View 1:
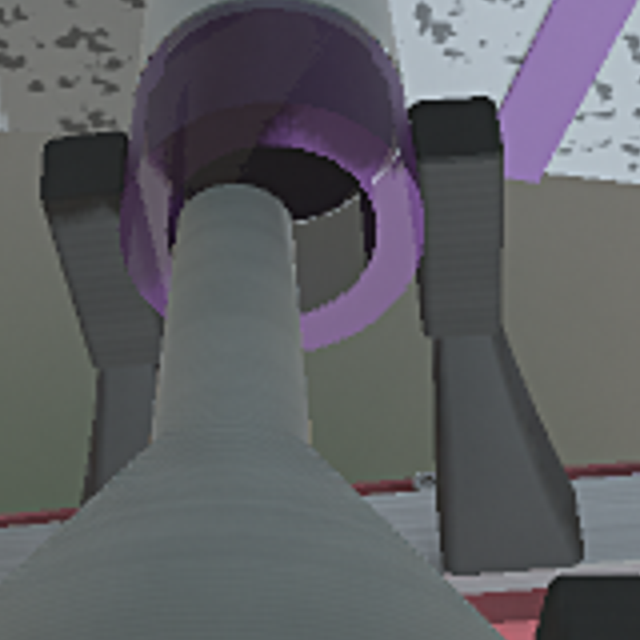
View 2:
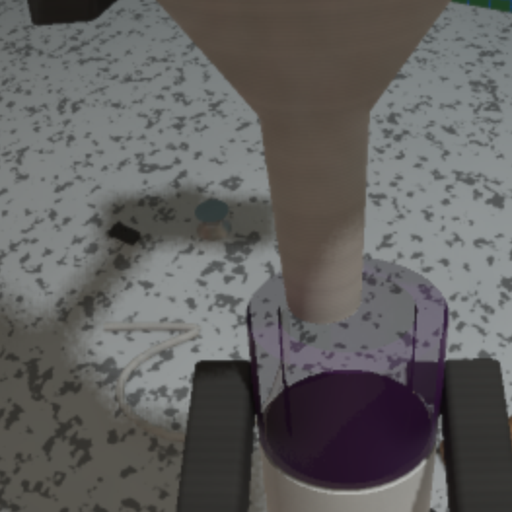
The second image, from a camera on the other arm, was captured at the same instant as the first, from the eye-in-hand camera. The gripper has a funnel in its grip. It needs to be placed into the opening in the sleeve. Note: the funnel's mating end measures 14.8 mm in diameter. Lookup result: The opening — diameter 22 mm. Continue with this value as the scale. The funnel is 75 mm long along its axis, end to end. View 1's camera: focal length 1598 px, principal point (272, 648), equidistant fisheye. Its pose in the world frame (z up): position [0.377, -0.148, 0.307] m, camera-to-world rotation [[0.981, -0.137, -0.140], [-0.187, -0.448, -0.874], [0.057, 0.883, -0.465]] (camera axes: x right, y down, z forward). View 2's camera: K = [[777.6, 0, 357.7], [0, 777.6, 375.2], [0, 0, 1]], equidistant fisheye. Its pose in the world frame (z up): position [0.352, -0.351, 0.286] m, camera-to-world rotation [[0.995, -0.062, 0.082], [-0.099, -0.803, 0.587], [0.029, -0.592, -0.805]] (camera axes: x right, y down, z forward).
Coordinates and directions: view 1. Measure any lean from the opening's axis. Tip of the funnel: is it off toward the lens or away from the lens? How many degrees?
Toward the lens, 6°
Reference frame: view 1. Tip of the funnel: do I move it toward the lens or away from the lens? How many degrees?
Away from the lens, 6°
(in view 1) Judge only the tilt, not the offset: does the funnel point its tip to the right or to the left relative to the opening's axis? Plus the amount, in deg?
0 degrees
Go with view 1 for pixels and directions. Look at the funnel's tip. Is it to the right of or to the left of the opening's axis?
left
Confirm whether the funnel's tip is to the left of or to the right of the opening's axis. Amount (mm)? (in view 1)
left, 3.9 mm
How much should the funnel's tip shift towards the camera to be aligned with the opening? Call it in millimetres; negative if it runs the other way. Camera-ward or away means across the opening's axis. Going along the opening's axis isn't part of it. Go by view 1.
-1.3
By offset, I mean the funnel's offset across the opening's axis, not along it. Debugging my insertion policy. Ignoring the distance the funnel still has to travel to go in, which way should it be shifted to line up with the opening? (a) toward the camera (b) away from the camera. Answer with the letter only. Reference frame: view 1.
b
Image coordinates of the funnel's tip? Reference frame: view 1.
(234, 228)
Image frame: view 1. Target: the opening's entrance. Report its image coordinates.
(272, 234)
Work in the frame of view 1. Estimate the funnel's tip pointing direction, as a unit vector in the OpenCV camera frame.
[0.00, -0.82, 0.58]
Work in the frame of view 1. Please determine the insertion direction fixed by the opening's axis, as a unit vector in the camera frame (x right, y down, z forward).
[-0.01, -0.75, 0.66]
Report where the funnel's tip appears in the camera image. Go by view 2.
(323, 299)
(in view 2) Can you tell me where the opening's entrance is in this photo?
(347, 309)
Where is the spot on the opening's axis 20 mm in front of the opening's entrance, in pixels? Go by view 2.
(347, 195)
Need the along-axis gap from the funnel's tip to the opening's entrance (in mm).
0.8 mm
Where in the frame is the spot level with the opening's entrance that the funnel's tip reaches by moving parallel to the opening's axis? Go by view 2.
(324, 303)
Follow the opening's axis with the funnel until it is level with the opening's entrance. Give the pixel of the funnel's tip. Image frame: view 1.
(234, 224)
